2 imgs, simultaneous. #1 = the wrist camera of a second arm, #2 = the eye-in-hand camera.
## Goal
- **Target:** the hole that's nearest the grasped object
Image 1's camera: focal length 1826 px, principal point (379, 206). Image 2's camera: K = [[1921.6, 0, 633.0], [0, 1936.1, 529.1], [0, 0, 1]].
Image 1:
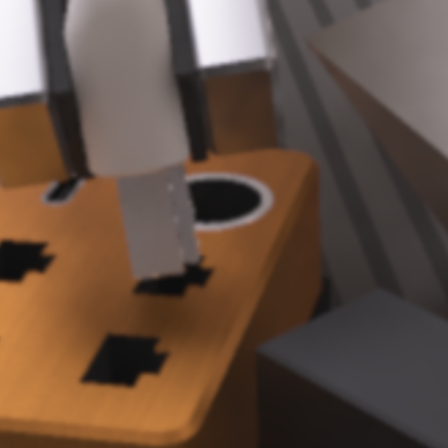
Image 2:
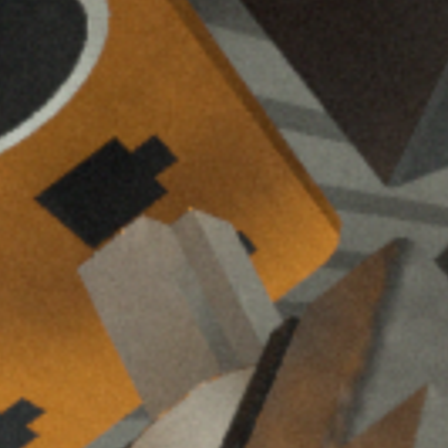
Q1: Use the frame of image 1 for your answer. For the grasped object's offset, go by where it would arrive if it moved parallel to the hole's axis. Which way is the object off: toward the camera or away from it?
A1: Toward the camera, 4.3 mm.
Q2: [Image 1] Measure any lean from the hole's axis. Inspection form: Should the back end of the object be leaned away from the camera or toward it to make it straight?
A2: The back end should be leaned 9° toward the camera.
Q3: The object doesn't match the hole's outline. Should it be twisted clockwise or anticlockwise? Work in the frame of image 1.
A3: clockwise
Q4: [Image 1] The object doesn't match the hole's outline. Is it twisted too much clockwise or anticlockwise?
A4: anticlockwise
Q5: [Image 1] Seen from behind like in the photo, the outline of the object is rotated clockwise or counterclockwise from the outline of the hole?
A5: counterclockwise
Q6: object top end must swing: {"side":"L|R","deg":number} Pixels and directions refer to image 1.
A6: {"side":"R","deg":6}
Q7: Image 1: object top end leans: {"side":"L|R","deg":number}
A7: {"side":"L","deg":6}
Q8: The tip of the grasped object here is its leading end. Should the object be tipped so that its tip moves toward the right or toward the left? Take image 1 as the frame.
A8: Its tip should move toward the left.
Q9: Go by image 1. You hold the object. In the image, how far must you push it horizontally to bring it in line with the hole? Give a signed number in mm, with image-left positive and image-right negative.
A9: -1.3 mm
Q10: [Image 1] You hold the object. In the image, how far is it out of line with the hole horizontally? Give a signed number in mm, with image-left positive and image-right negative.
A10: +1.3 mm
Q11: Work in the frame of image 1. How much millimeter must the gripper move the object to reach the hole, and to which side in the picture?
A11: 1.3 mm to the right
